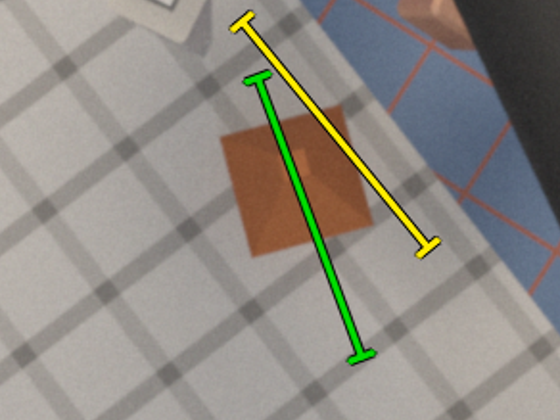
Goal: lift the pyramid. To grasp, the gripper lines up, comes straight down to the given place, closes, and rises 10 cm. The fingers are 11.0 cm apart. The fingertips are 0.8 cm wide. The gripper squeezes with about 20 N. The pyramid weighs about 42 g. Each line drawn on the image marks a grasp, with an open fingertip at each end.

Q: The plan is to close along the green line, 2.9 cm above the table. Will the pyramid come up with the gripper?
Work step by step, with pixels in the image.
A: Open fingertips: (257, 77) and (361, 356)
Way in: clear.
The fingers overlap it by 1.8 cm from their tips.
Width at the pads: 2.4 cm
Once gripped, the pads press on it about 25° from head-on.
Weight: about 42 g
Center of mass: (295, 176), 0.1 cm horizontally from the middle of where it's gripped
The pads can hold that.
Answer: Yes.
